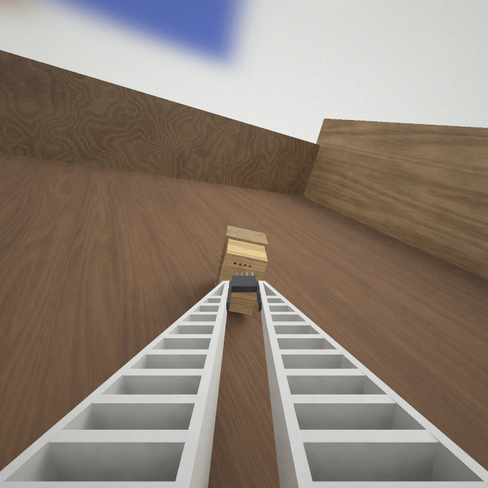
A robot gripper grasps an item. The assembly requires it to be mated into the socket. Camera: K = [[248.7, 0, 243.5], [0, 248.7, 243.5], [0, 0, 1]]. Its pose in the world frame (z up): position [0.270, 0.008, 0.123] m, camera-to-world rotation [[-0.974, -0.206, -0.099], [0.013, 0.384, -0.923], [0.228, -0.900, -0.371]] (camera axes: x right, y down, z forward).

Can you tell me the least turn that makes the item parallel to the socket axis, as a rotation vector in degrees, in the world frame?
[1, 0, 1]
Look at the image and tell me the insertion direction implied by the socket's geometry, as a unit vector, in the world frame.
[0.00, -1.00, 0.00]
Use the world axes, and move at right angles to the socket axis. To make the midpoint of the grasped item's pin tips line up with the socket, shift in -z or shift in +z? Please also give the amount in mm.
3 mm +z
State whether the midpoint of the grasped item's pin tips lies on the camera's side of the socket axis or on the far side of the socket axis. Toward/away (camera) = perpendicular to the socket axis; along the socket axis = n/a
far side
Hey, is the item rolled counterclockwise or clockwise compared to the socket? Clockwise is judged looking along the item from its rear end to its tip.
counterclockwise
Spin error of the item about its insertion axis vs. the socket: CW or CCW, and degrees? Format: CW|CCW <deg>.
CCW 13
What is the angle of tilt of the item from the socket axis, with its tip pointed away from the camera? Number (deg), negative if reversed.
-1
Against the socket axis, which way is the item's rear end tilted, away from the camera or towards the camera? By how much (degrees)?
1° away
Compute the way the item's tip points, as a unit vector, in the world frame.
[-0.01, -1.00, 0.01]
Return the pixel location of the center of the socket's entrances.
(242, 265)
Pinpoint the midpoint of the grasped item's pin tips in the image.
(243, 272)
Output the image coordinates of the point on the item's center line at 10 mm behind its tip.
(243, 280)
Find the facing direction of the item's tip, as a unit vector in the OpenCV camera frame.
[0.00, -0.39, 0.92]
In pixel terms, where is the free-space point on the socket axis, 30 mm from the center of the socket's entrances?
(243, 289)
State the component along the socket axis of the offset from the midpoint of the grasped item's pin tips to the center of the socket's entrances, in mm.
5
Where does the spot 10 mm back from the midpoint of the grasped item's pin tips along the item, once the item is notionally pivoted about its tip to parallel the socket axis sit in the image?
(244, 280)
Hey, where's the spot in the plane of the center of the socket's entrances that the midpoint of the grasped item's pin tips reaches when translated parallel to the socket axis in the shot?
(243, 268)
